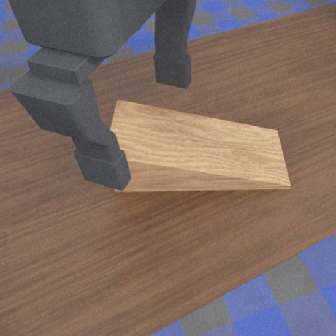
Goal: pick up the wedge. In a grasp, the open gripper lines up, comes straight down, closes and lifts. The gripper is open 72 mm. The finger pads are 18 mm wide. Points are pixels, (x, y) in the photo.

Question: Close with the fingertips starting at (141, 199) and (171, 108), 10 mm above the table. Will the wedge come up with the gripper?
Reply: Yes
